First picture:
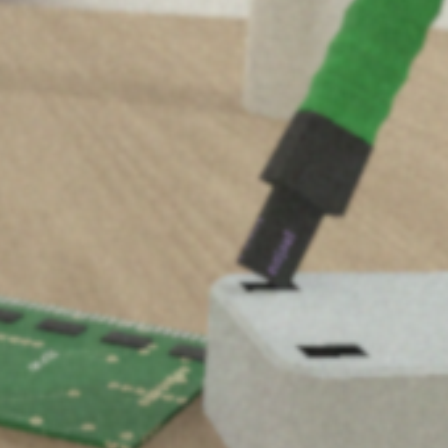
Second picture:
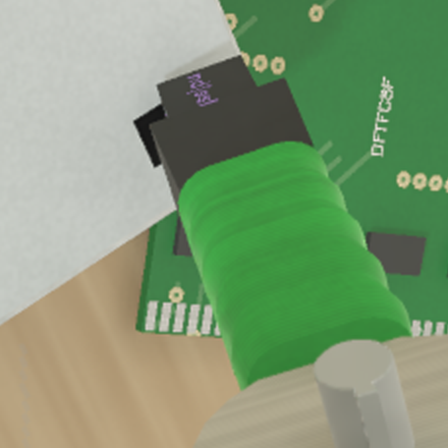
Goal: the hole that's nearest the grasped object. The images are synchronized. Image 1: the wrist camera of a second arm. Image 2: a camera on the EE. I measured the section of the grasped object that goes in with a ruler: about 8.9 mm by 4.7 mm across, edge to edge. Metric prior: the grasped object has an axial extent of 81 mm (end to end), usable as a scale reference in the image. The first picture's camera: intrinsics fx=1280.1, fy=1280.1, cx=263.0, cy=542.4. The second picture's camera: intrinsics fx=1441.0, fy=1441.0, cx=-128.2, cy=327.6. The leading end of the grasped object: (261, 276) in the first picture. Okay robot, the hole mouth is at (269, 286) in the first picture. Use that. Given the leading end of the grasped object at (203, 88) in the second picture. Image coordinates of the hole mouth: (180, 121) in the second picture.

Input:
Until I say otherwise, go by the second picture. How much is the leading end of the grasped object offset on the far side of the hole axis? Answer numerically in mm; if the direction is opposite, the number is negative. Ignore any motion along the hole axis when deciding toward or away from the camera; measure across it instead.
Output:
+0.7

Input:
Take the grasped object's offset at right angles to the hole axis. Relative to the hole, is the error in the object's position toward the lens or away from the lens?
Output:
Away from the lens

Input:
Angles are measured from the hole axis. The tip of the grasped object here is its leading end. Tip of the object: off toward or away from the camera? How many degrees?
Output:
Away, 18°

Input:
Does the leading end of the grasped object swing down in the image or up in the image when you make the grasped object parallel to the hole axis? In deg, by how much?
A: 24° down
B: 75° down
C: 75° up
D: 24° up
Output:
A

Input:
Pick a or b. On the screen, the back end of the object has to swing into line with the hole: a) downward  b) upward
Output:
b
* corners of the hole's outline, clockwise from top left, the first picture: (237, 281), (292, 281), (302, 291), (246, 291)
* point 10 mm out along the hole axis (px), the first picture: (274, 227)
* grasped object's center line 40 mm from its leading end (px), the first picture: (372, 53)
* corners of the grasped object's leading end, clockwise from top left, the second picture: (157, 83), (238, 55), (248, 92), (169, 120)
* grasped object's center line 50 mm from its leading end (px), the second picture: (326, 367)
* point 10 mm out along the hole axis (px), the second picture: (234, 125)
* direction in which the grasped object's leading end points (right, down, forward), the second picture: [0.01, -0.55, 0.83]
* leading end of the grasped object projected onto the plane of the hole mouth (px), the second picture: (190, 87)
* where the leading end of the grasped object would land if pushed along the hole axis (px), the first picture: (259, 291)
